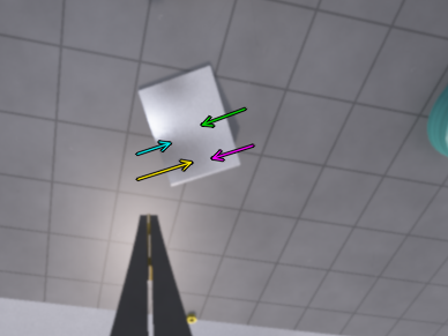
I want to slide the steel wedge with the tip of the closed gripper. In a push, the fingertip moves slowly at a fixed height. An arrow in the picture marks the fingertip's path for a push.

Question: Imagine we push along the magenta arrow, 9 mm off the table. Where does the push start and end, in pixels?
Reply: From [252, 145] to [212, 158]

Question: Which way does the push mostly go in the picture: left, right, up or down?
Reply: left

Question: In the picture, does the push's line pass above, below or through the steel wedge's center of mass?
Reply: Below it

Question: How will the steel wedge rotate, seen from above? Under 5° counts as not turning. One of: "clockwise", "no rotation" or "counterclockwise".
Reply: clockwise
